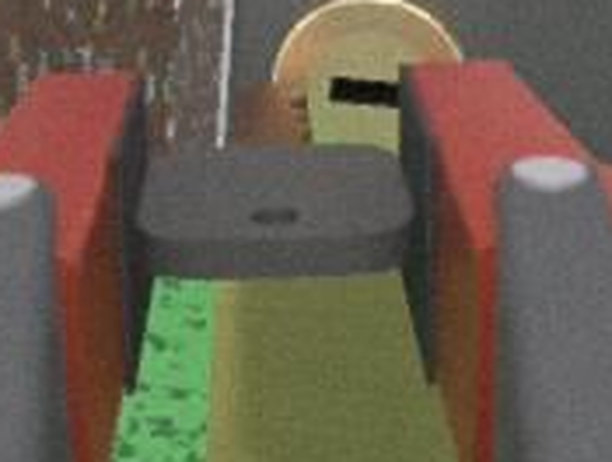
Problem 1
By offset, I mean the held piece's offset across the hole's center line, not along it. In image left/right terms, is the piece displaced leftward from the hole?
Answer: Yes
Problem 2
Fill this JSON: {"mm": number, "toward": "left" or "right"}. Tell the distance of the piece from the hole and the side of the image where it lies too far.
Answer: {"mm": 10.5, "toward": "left"}
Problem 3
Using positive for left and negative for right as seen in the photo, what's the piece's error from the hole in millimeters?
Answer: +10.5 mm
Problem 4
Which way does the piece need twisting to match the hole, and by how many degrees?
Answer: Clockwise, 6°
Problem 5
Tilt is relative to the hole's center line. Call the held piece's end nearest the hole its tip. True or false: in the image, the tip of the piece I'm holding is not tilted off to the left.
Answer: False
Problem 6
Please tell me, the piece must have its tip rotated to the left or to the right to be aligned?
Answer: To the right.
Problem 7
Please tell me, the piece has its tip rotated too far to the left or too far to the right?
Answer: Too far to the left.
